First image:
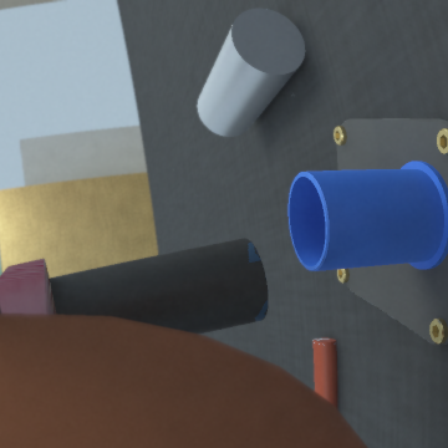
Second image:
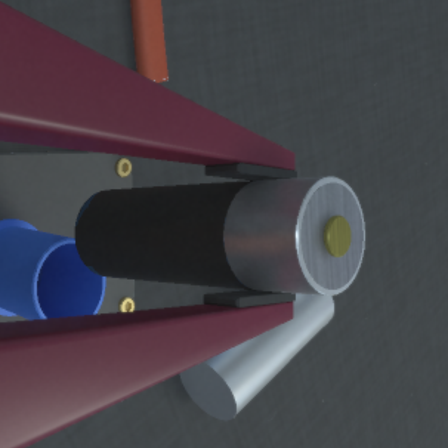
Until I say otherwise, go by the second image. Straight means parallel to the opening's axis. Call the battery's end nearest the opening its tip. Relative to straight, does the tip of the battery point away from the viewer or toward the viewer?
away
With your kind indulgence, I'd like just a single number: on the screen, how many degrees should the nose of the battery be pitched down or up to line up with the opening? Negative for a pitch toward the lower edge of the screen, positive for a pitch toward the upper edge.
+5°
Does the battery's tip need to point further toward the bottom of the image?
No
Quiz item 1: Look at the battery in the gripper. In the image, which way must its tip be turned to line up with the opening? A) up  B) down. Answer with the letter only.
A
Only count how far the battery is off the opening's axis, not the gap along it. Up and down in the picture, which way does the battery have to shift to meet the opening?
Down
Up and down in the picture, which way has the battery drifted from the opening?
Up
